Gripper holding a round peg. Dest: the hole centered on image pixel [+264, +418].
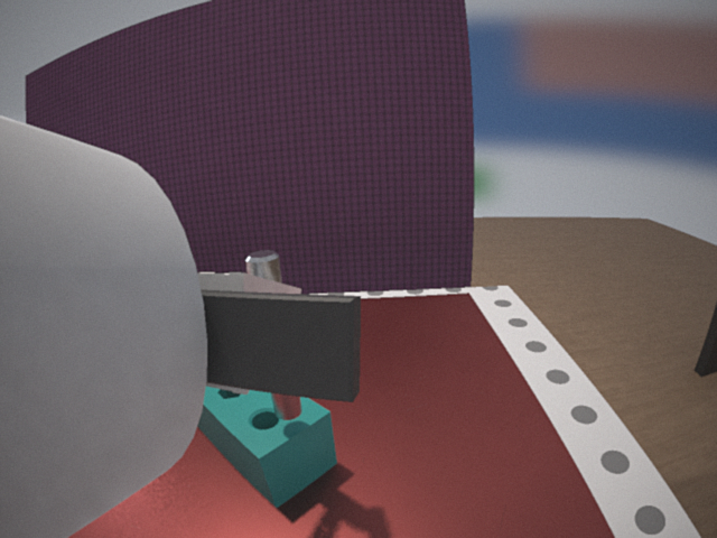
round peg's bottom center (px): (289, 413)
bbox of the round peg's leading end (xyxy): [278, 406, 299, 420]
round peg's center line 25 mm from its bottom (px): (281, 374)
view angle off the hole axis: 50°
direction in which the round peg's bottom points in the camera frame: [0.05, 0.94, 0.32]
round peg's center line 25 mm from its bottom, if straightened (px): (281, 374)
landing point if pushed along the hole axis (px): (291, 426)
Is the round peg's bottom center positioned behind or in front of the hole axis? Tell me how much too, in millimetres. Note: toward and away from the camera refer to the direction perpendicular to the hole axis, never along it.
11 mm in front
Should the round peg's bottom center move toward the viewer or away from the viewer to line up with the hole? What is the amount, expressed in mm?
11 mm away
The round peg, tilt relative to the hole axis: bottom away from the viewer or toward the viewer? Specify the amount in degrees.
0°
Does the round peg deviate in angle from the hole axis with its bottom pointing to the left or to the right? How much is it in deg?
0°
